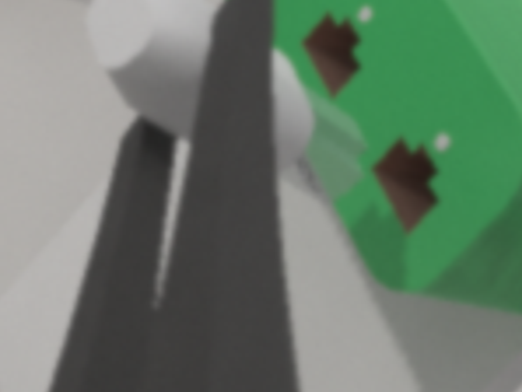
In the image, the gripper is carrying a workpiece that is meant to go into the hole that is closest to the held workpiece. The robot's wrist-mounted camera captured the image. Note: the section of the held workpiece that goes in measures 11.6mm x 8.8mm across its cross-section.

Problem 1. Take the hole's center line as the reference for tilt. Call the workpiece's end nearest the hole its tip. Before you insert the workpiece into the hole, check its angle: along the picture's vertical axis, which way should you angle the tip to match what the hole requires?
Up
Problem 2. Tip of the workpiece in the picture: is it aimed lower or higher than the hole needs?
lower
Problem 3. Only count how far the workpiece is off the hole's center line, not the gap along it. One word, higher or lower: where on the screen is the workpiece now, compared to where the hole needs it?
higher
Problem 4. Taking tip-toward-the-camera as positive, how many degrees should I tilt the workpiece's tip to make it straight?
3 degrees
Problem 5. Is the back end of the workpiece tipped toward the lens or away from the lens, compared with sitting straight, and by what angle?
Toward the lens, 3°
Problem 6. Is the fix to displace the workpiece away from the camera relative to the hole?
No
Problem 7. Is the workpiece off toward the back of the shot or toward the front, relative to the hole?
Toward the back
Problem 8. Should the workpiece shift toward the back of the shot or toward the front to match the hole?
Toward the front
